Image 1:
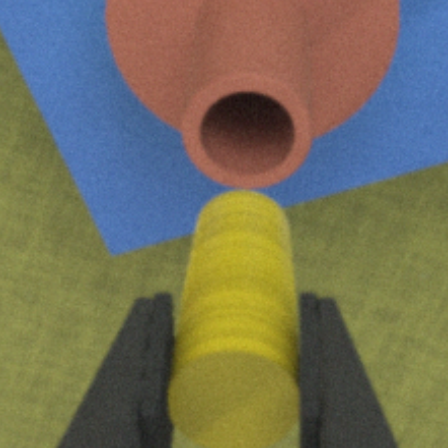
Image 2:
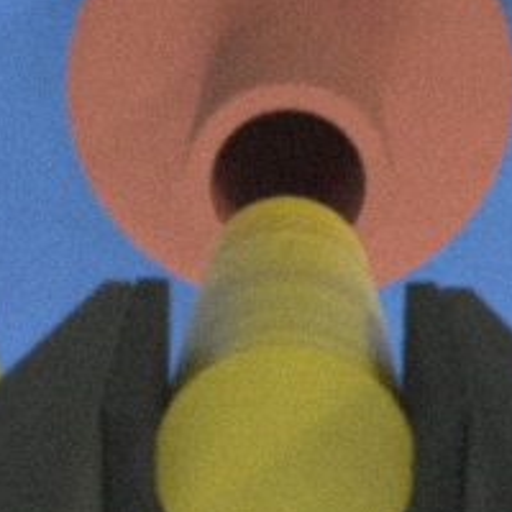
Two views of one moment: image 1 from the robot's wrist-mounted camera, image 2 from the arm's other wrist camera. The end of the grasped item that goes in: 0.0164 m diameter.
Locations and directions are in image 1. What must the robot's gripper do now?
It's lined up and straight, so guide it straight in.
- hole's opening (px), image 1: [247, 134]
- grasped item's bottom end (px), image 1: [242, 230]
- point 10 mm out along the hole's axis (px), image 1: [246, 164]
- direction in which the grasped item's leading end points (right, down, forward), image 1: [0.00, -0.57, 0.83]
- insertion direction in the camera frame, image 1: [0.00, -0.57, 0.83]
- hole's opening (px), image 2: [288, 185]
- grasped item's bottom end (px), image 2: [286, 274]
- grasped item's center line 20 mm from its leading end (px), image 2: [285, 355]
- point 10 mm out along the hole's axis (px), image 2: [287, 211]
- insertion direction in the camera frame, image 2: [0.02, -0.32, 0.95]
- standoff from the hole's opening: 2.98 cm
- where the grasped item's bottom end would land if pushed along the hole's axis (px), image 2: [288, 185]
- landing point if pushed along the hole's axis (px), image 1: [247, 134]
